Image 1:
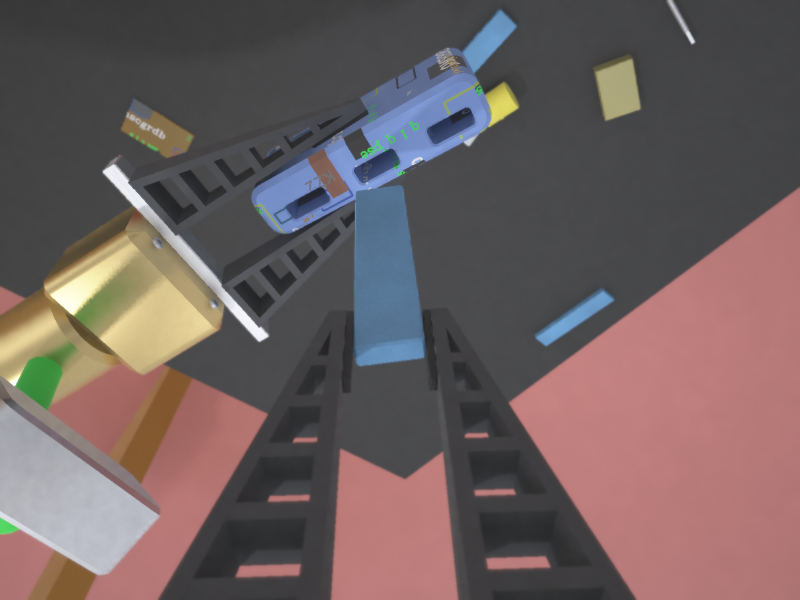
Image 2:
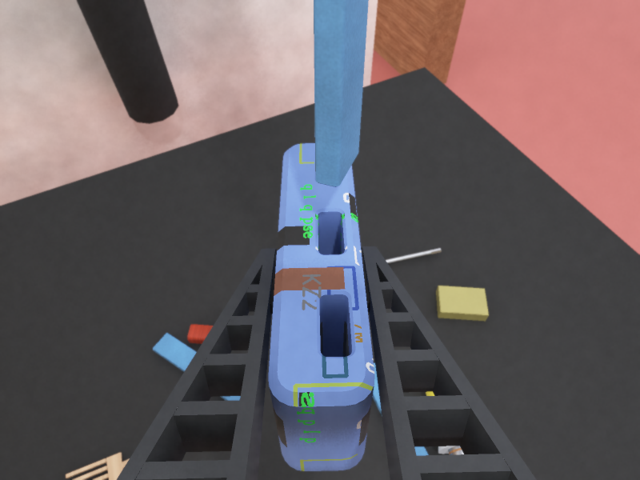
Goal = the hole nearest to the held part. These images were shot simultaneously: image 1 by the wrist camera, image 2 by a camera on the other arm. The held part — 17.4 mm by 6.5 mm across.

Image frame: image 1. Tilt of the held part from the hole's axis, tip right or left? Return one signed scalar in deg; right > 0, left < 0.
-1

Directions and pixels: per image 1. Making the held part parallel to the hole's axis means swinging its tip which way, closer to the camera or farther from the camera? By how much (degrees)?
0°

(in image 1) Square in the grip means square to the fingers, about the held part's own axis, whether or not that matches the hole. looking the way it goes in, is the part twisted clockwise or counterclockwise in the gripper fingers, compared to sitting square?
counterclockwise

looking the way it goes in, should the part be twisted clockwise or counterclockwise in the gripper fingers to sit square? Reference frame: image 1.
clockwise

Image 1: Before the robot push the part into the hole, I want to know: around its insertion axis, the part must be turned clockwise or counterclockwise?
Counterclockwise

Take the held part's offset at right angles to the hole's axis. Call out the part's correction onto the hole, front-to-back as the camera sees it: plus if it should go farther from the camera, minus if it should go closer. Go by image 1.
-1 mm

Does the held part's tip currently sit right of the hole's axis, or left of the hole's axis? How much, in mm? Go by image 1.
1 mm right

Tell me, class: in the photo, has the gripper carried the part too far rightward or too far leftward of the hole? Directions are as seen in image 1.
It has carried it too far rightward.
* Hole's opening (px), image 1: (376, 166)
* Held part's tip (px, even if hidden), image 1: (379, 195)
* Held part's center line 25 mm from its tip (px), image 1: (382, 228)
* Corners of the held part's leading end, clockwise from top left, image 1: (356, 191), (401, 185), (402, 198), (359, 204)
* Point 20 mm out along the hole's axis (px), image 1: (377, 188)
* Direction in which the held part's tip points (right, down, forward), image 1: [-0.06, -0.59, 0.81]
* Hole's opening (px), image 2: (330, 230)
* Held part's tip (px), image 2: (337, 167)
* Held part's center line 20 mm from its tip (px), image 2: (339, 96)
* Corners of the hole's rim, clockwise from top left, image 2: (317, 210), (341, 209), (345, 252), (318, 253)
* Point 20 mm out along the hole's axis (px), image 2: (331, 176)
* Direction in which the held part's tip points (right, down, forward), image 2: [0.00, 0.72, 0.70]
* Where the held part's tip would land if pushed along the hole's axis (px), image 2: (336, 230)
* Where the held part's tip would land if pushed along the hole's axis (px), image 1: (379, 170)

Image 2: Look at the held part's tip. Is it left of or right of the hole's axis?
Right

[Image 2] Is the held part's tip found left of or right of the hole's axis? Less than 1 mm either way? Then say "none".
Right
